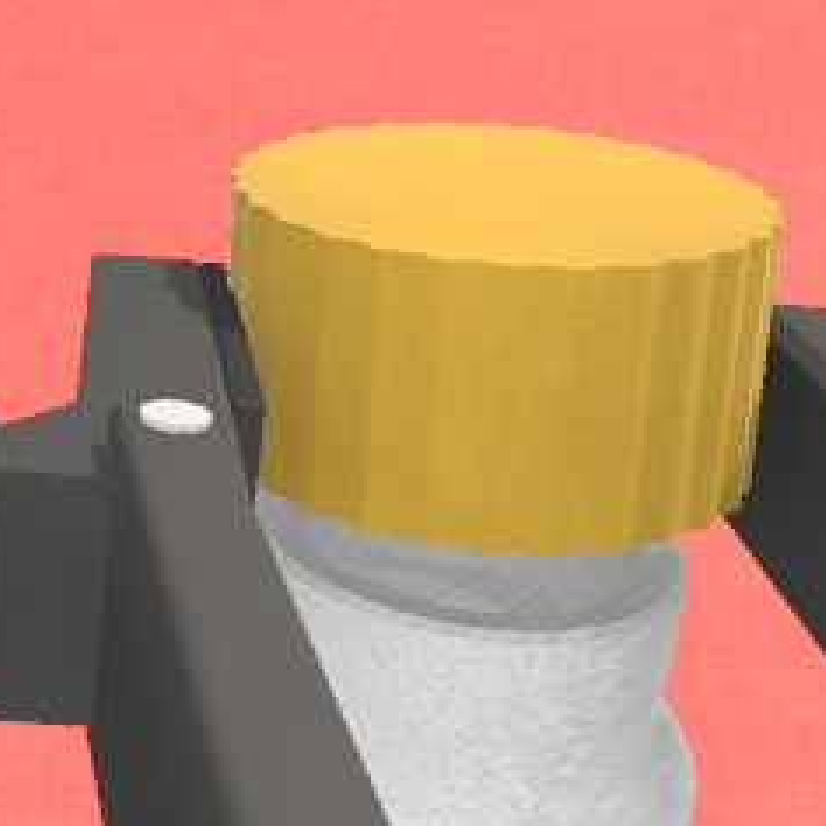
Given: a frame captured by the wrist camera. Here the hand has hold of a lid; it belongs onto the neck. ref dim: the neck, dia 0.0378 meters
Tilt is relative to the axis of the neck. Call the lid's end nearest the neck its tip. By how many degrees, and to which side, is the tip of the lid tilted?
4° to the right
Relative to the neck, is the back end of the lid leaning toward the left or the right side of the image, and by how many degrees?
Toward the left side, 4 degrees
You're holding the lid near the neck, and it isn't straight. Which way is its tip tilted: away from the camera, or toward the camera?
toward
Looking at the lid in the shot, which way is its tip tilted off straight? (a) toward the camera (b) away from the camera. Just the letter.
a
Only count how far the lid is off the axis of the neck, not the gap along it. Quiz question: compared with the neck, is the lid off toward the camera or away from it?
Toward it
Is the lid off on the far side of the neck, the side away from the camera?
No
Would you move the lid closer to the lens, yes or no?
No
